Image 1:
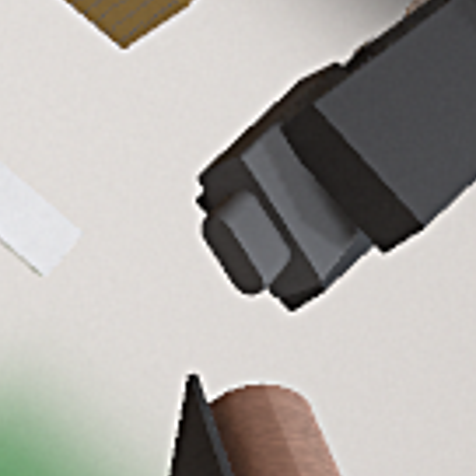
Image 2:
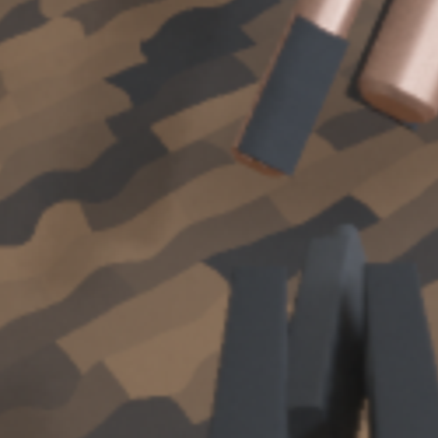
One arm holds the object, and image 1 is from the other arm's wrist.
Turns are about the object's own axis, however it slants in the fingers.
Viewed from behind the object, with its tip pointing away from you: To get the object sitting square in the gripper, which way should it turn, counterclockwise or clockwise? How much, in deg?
clockwise, 13°

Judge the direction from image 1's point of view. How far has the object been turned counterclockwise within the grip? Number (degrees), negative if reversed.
-13

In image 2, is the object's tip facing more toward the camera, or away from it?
away
